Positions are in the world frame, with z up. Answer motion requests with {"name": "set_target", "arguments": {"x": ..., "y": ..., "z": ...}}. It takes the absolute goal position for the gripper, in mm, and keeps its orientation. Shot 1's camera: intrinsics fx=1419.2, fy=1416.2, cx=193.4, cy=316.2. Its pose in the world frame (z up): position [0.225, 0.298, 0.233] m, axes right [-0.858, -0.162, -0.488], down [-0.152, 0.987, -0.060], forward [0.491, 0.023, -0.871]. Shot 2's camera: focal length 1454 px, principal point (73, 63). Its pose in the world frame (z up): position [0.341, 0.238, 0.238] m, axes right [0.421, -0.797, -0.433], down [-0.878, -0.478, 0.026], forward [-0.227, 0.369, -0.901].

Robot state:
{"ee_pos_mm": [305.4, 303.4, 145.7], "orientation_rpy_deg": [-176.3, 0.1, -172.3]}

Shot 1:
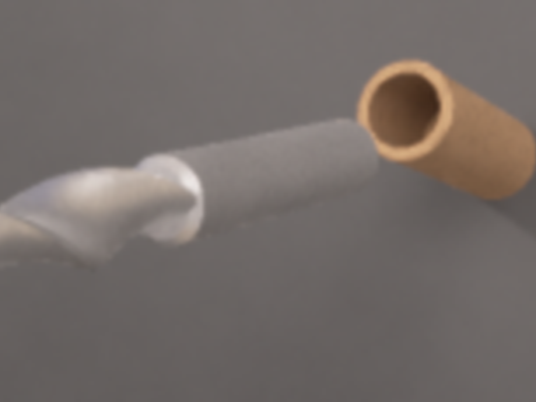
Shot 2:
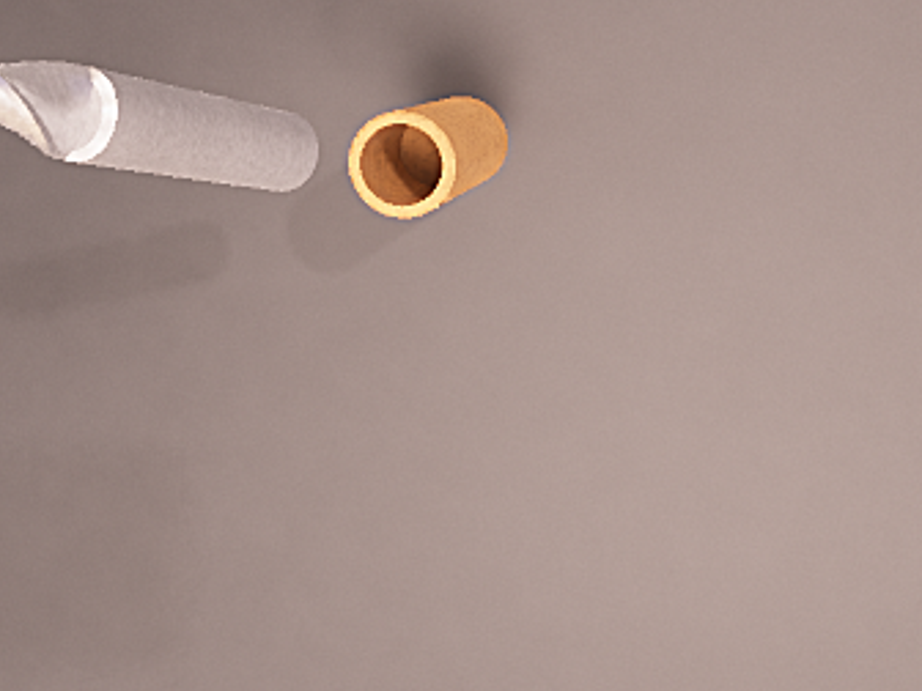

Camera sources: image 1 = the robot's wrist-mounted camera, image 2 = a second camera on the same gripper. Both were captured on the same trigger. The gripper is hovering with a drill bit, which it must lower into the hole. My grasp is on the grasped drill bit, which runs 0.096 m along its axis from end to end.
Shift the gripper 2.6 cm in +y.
{"name": "set_target", "arguments": {"x": 305.4, "y": 329.4, "z": 145.7}}
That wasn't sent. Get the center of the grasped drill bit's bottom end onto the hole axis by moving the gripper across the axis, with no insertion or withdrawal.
{"name": "set_target", "arguments": {"x": 307.2, "y": 293.6, "z": 145.7}}
